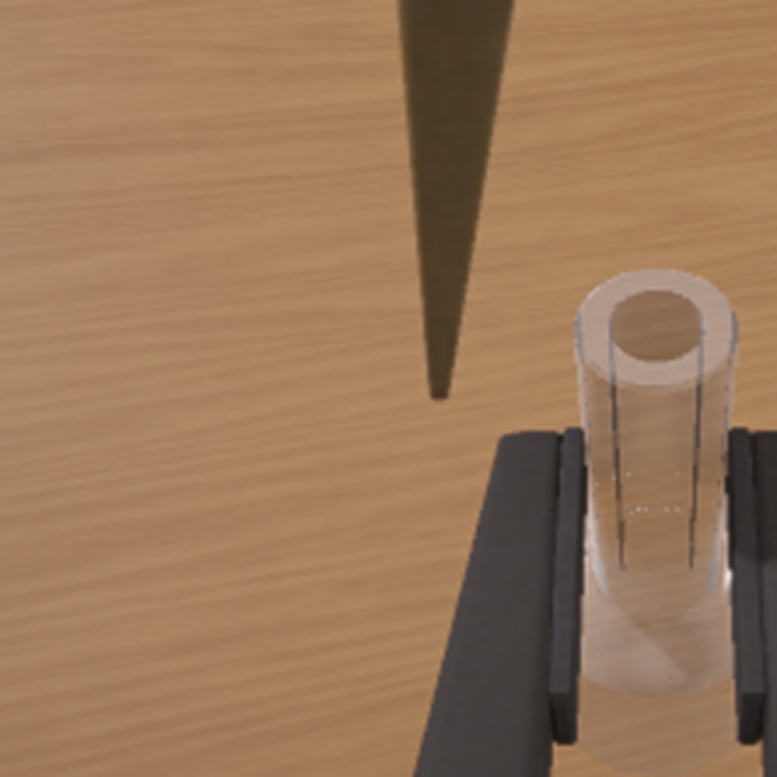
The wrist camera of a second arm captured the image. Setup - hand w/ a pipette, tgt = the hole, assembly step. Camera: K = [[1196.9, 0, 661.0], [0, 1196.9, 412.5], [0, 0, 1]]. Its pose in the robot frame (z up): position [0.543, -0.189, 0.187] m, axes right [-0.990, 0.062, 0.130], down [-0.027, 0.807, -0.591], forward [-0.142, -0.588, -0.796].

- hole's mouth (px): (656, 325)
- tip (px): (439, 393)
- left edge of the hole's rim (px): (608, 329)
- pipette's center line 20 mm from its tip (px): (450, 128)
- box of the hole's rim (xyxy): [608, 290, 704, 362]
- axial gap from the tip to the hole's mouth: 9.6 mm
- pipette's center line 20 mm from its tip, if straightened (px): (380, 145)
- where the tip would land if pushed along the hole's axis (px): (459, 478)
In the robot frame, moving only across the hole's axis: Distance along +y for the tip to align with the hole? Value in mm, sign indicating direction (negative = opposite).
-13.3
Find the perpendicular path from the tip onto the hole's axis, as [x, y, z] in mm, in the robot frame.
[-14.4, -13.3, 1.6]
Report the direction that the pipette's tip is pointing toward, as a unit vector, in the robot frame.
[0.04, 0.10, -0.99]
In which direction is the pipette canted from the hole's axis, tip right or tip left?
left
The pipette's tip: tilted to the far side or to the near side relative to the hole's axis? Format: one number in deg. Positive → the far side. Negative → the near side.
-4
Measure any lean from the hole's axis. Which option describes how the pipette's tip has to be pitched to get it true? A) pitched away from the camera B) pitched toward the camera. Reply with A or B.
A
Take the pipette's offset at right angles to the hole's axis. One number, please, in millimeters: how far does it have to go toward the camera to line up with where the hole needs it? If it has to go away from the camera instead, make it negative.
-12.3 mm
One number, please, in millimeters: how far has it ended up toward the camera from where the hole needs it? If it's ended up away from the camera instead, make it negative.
+12.3 mm
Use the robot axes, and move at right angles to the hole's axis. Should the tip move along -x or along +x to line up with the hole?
-x
